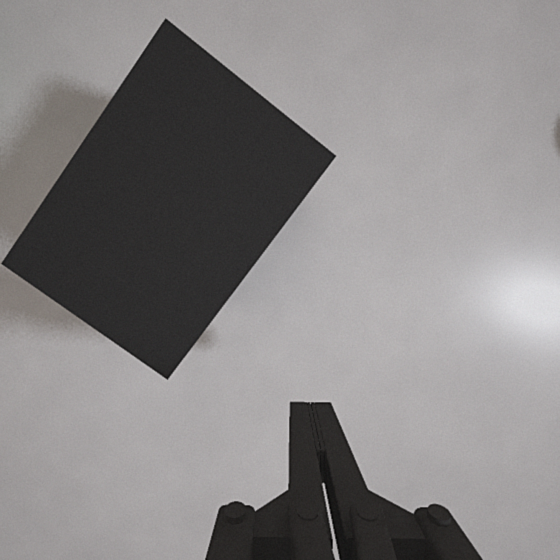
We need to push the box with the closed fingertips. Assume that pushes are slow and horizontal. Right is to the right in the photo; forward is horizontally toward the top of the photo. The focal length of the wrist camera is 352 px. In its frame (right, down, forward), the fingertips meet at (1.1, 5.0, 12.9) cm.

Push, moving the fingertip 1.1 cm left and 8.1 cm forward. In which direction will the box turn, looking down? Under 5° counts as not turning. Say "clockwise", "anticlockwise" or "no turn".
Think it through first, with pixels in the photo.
The push goes from (310, 415) to (280, 187).
In the photo, it goes mostly up.
The center of mass is at (202, 218). Projected to the push's height, it's at (192, 216).
The push's line passes right of the center of mass.
Pushing up, right of the center of mass, turns it counterclockwise.
Answer: anticlockwise
